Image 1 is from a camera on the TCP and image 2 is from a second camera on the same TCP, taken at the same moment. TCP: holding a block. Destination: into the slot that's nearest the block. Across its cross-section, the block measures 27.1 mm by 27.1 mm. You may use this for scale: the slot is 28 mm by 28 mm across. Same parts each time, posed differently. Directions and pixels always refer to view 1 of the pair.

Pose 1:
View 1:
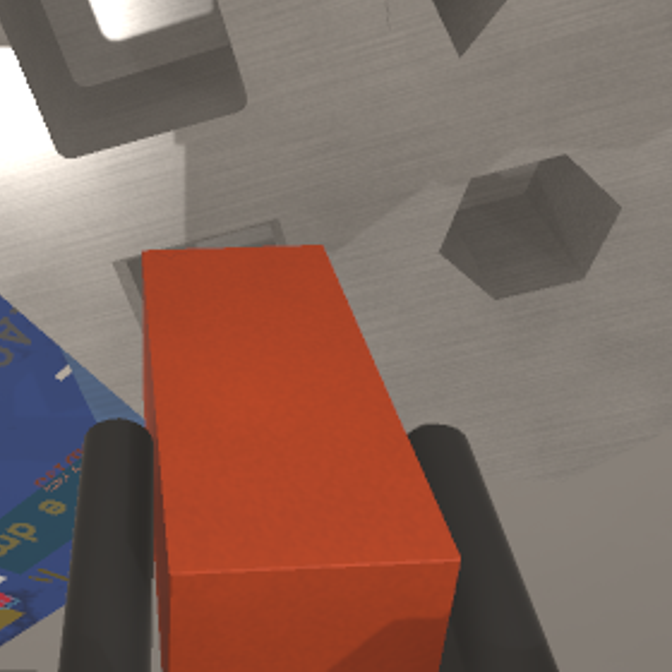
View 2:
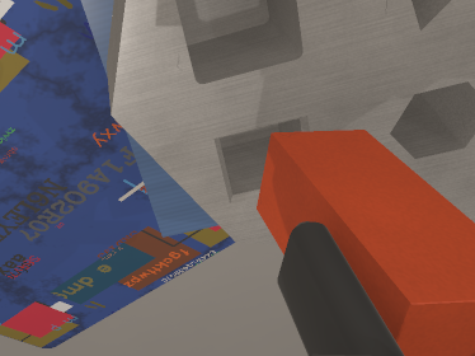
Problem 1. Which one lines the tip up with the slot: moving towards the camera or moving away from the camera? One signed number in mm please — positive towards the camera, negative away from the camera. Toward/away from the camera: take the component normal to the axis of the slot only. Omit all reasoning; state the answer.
-18.1

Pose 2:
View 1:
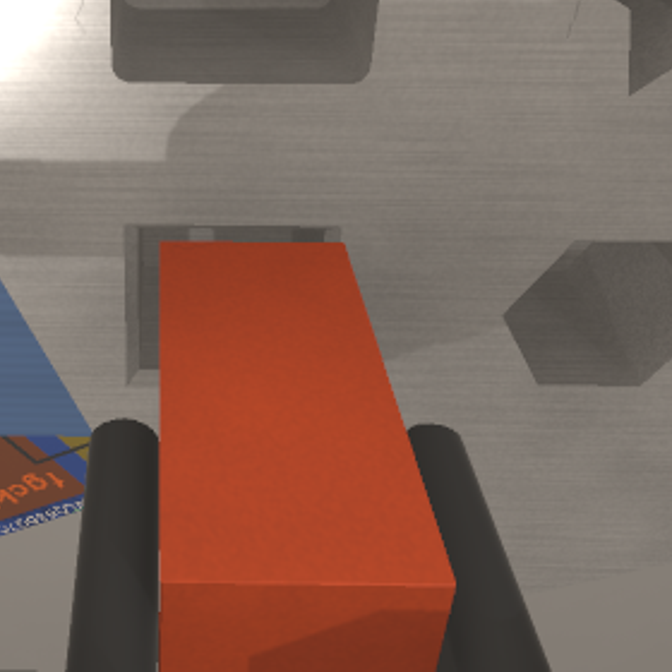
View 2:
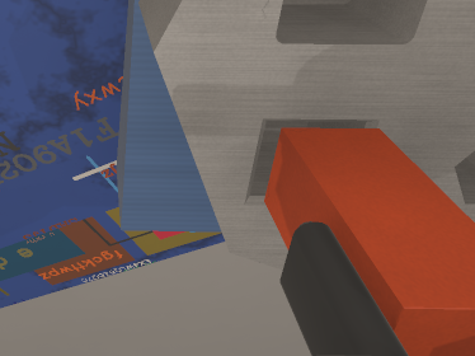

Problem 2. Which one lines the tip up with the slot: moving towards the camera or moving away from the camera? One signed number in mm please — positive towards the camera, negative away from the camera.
0.5

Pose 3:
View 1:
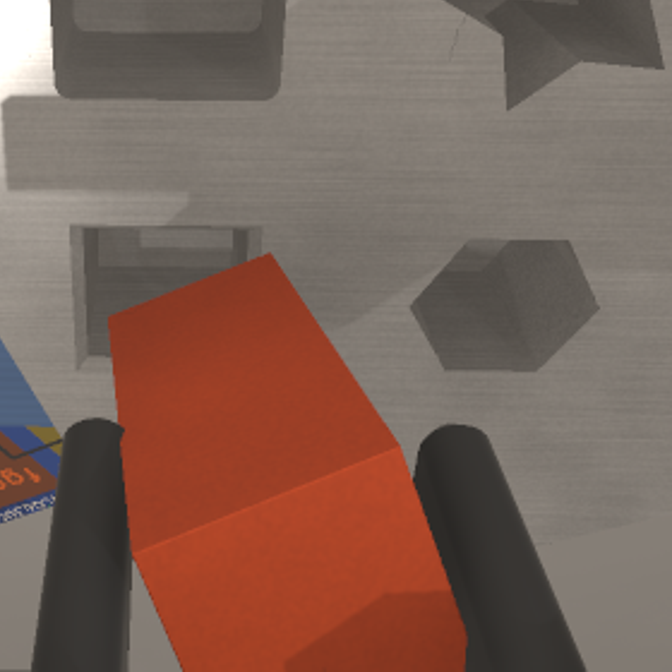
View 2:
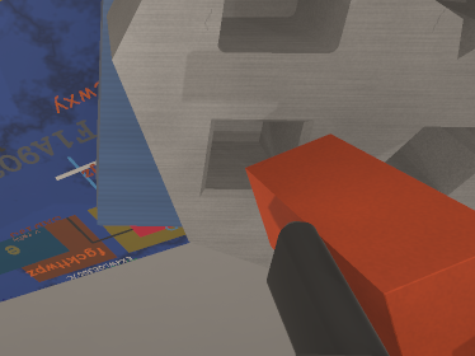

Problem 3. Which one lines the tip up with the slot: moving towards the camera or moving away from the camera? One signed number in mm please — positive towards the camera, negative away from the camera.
-0.2

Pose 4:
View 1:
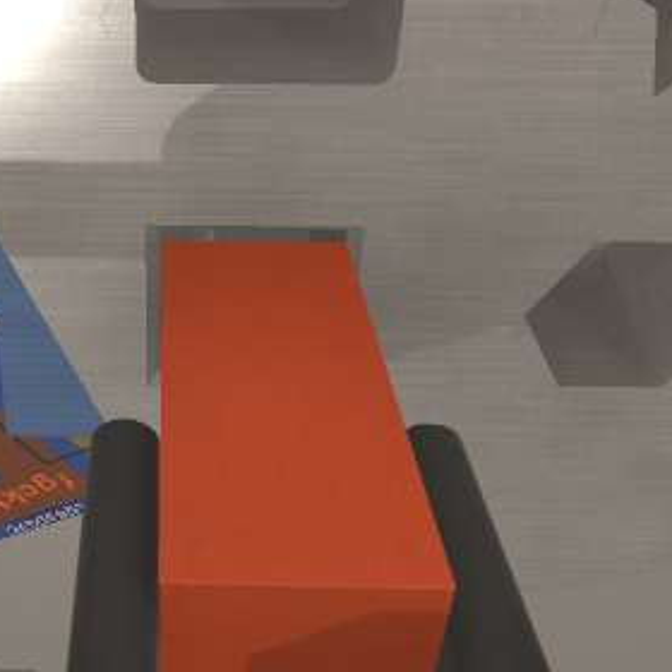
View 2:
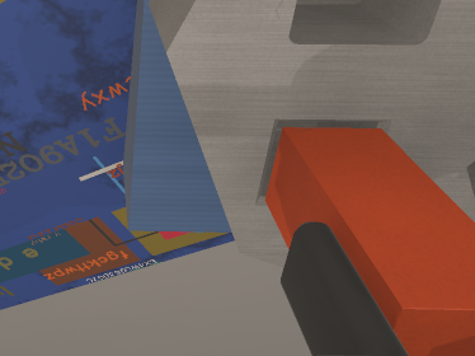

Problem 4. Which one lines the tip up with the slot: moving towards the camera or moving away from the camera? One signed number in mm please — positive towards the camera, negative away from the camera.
0.0

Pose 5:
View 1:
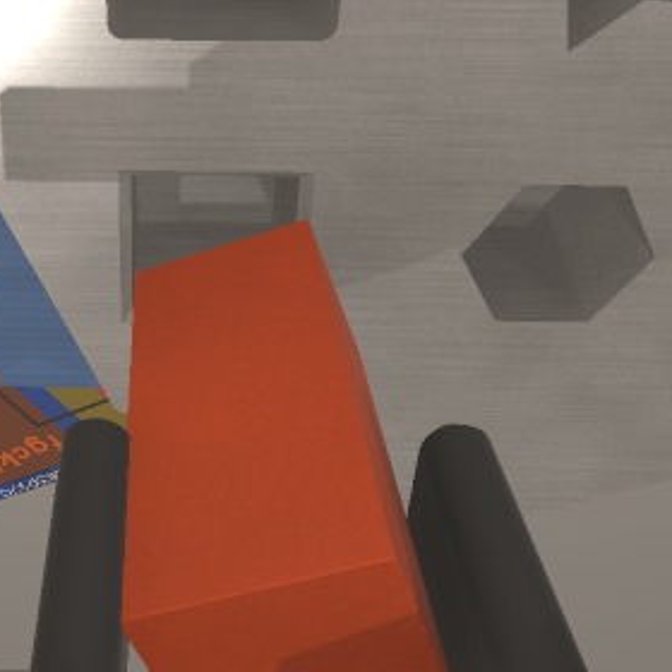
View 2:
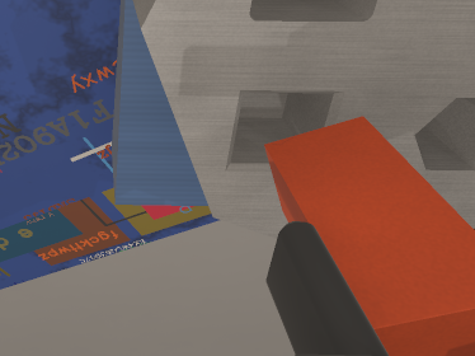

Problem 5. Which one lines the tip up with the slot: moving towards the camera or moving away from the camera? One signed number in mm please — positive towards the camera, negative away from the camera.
0.6

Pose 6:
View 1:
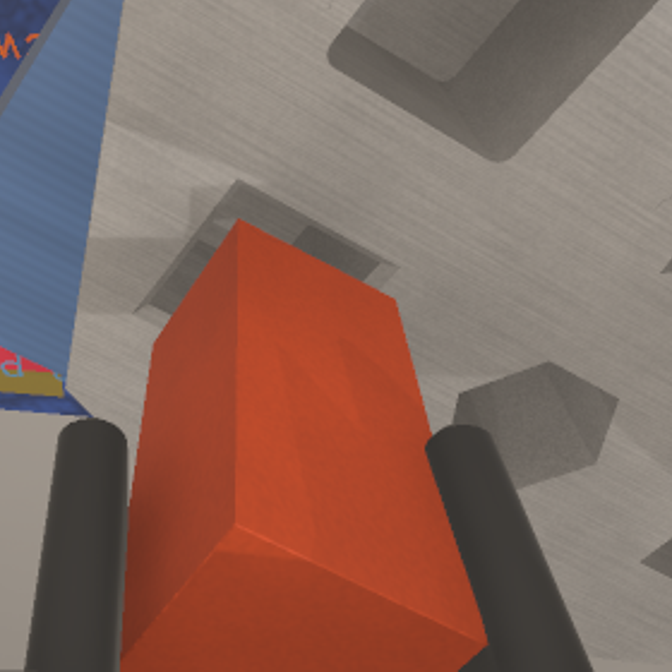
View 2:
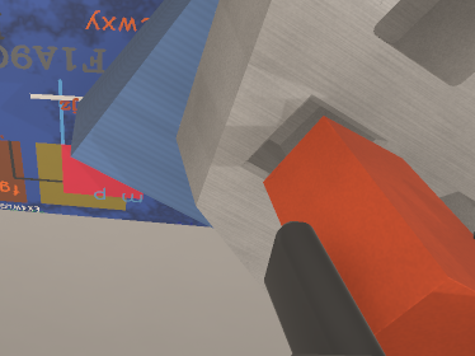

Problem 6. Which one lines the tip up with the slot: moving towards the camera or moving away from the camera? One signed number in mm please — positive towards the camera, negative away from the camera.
-2.3
